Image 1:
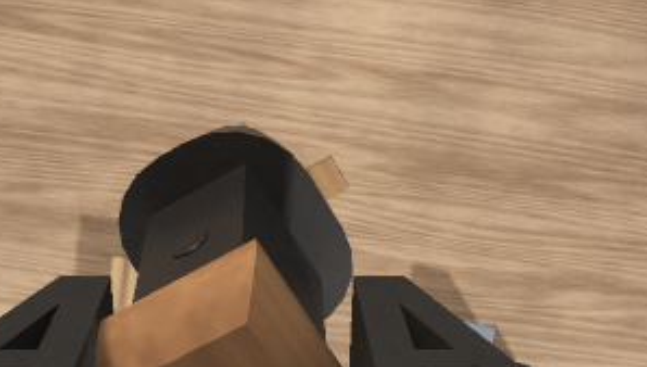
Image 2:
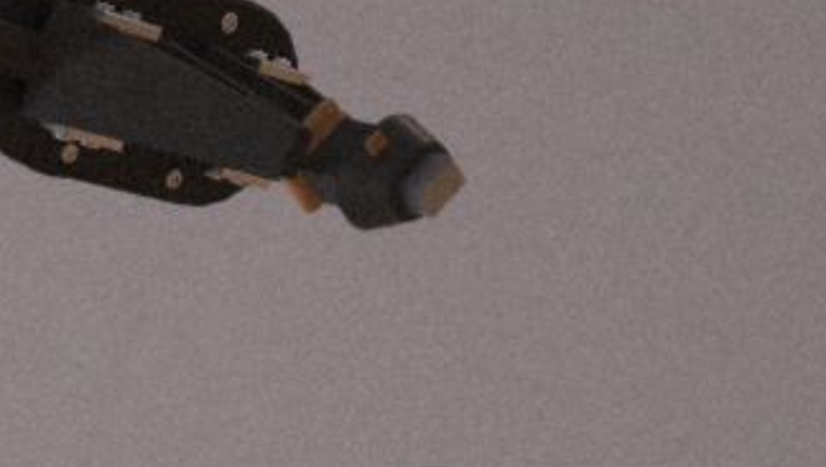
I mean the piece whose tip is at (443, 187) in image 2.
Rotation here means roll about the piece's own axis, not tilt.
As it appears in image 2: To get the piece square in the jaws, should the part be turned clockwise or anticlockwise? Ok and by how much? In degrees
anticlockwise, 31°
